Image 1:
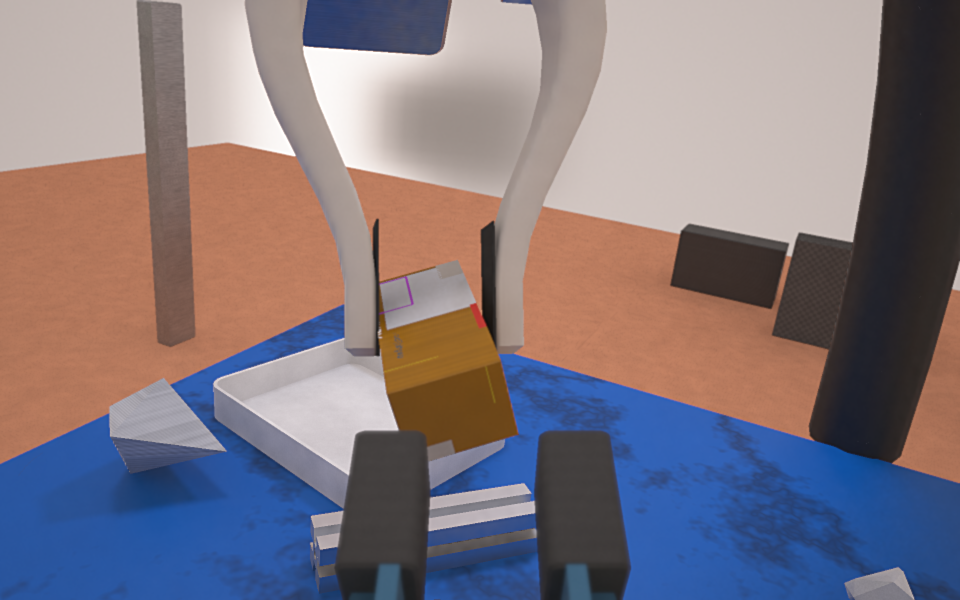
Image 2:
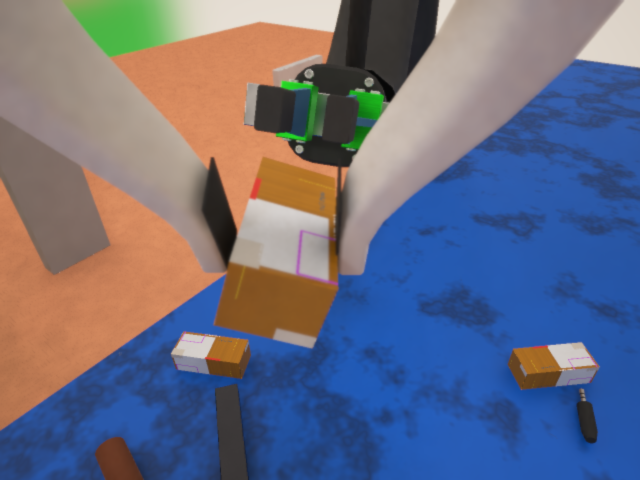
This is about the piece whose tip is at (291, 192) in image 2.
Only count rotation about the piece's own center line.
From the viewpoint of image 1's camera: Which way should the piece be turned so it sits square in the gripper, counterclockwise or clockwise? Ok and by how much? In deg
Clockwise, 17 degrees
